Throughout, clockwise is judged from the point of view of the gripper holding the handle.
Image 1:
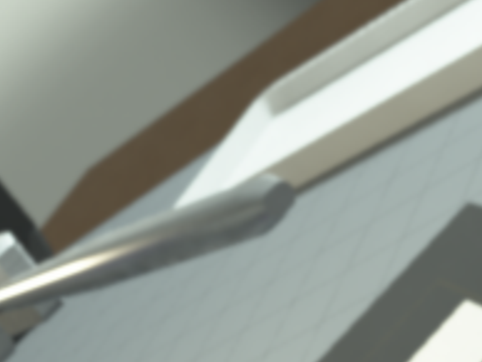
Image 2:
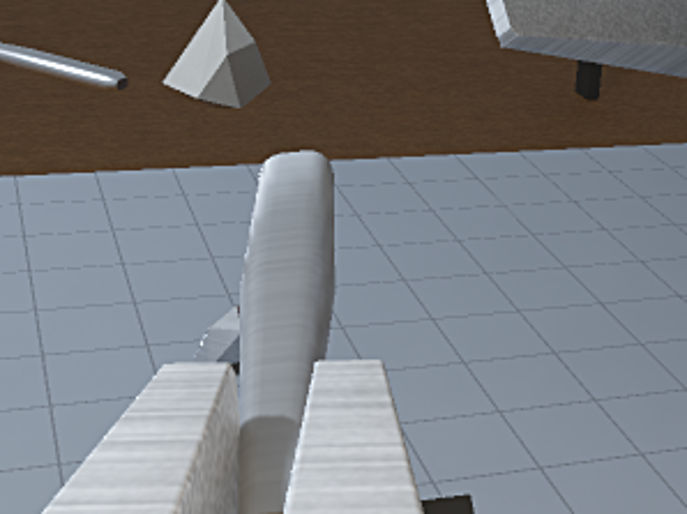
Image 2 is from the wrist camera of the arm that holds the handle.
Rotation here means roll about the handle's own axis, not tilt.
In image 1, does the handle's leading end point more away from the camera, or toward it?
toward
